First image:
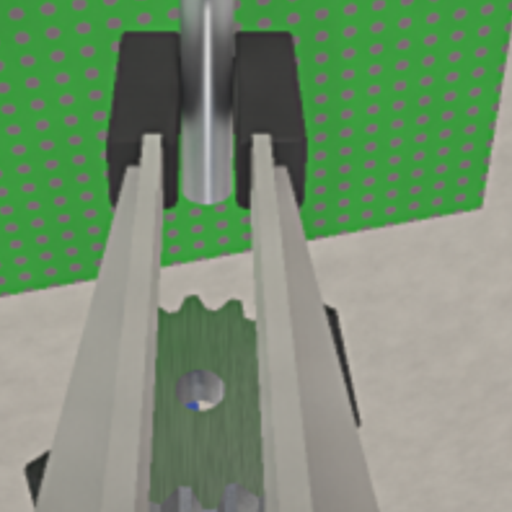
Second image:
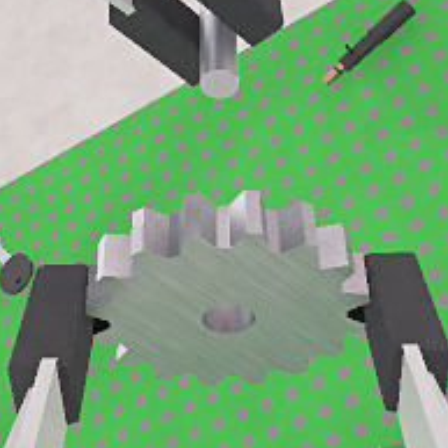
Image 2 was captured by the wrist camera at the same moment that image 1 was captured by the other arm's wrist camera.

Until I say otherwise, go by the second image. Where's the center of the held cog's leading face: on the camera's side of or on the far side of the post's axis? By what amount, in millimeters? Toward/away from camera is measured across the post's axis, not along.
3 mm to the far side

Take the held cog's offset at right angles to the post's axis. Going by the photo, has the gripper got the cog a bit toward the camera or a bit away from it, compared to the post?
A bit away from the camera, 3 mm.

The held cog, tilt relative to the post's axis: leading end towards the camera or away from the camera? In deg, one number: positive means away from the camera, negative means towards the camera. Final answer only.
-1

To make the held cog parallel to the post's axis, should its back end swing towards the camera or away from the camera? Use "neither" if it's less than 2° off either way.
neither
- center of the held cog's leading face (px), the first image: (199, 389)
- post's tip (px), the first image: (206, 188)
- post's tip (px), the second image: (219, 84)
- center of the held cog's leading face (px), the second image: (227, 278)
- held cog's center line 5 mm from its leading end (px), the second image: (227, 300)
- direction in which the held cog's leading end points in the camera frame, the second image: [-0.03, -0.79, 0.62]
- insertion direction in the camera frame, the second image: [-0.03, -0.78, 0.63]
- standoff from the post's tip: 52 mm
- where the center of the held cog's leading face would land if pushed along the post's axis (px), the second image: (222, 94)
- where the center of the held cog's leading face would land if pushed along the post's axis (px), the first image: (199, 179)
